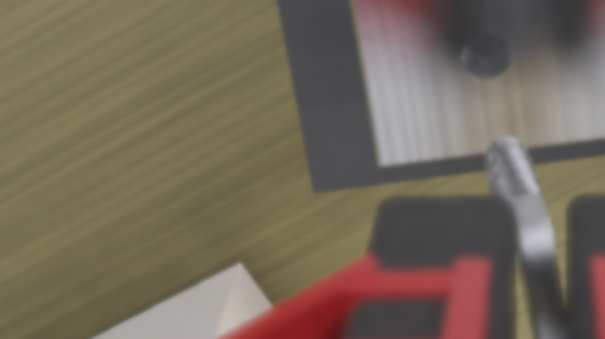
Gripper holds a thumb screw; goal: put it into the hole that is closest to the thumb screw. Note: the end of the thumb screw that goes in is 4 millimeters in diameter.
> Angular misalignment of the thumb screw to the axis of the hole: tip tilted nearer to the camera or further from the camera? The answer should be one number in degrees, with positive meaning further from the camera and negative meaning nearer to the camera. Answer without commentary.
-1
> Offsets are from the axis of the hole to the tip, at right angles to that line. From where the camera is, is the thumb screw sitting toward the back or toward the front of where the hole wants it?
back
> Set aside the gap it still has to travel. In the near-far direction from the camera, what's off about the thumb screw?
It's too far from the camera.
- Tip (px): (505, 156)
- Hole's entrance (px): (486, 56)
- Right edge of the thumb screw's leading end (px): (528, 153)
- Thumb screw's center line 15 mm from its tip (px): (532, 252)
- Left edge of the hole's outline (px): (462, 57)
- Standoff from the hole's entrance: 11 mm
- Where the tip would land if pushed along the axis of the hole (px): (503, 103)
